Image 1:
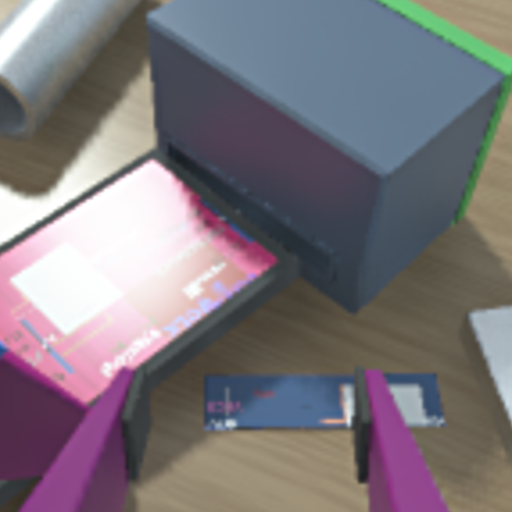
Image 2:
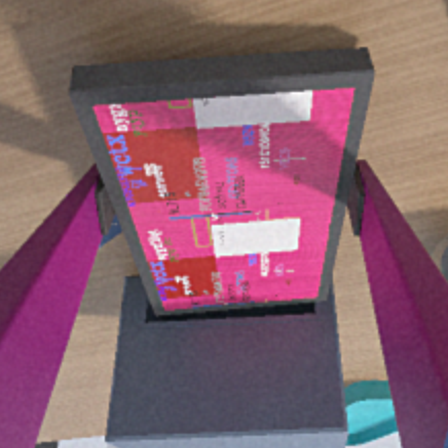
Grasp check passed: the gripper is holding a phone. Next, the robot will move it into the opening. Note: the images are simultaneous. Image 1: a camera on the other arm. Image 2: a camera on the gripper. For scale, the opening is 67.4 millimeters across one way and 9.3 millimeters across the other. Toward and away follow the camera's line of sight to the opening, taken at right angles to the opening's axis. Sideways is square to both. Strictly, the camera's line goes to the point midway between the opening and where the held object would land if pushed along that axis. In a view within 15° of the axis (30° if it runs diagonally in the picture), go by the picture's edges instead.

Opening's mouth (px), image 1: (244, 207)
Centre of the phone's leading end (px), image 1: (225, 208)
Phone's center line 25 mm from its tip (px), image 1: (163, 251)
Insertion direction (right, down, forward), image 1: [0.65, -0.60, 0.46]
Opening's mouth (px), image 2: (229, 306)
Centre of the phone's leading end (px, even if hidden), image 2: (241, 298)
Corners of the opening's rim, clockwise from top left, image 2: (147, 299), (314, 290), (316, 313), (145, 322)
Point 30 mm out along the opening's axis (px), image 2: (218, 278)
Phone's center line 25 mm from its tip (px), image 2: (239, 270)
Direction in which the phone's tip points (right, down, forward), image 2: [0.00, 0.63, 0.78]
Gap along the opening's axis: 3 mm
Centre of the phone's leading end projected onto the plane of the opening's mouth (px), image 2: (242, 301)
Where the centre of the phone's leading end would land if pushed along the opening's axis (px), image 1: (233, 203)

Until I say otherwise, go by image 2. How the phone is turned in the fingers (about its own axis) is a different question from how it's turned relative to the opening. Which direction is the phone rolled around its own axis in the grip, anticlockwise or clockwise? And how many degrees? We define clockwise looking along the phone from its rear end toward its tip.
5° anticlockwise

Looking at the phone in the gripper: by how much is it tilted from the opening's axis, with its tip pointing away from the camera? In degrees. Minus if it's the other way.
-1

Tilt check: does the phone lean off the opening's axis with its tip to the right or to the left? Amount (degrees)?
6° left

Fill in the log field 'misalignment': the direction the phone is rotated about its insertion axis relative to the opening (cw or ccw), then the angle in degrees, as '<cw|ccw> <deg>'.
ccw 4
